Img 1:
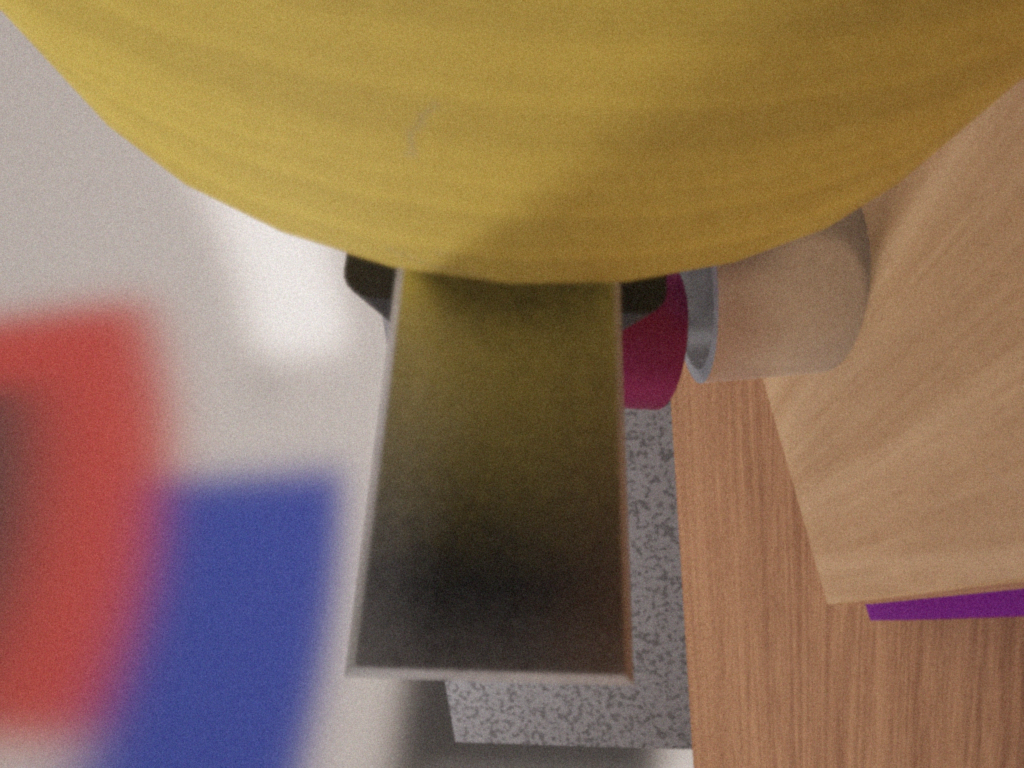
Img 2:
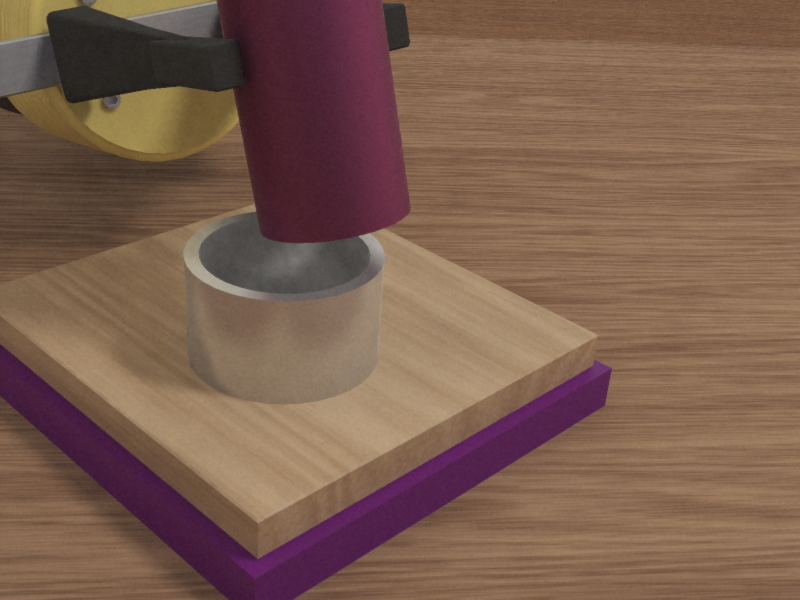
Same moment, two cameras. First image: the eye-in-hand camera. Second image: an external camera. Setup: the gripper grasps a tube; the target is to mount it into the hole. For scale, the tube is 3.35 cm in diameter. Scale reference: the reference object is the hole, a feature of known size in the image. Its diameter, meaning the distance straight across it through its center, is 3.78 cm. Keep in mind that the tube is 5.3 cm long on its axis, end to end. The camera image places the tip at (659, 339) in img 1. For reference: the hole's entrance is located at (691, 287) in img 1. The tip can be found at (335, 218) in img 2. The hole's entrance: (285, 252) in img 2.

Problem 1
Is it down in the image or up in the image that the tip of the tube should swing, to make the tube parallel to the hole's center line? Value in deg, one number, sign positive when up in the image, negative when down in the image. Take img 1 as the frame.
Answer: +9.6

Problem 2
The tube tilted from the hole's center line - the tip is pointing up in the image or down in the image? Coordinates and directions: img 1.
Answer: Down

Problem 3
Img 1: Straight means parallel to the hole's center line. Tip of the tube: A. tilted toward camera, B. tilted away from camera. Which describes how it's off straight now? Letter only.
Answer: B

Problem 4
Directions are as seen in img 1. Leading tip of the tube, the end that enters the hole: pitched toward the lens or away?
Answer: Away

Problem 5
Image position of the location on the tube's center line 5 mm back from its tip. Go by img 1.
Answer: (638, 337)

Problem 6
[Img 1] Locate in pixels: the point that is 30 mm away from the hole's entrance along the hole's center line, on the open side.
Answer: (561, 303)

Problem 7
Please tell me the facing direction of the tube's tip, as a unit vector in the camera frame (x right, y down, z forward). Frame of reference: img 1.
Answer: [1.00, 0.05, 0.04]

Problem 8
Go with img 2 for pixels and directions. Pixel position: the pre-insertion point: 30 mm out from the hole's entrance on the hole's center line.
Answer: (287, 123)

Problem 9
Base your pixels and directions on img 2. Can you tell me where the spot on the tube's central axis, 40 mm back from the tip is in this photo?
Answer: (305, 34)

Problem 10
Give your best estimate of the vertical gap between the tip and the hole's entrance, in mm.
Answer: 8.0 mm

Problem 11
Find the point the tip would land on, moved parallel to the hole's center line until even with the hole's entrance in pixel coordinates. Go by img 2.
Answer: (334, 250)

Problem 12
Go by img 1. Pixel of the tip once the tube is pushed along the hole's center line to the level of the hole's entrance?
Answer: (694, 335)

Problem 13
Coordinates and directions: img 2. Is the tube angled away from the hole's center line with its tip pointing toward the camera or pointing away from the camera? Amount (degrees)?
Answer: Toward, 9.3°
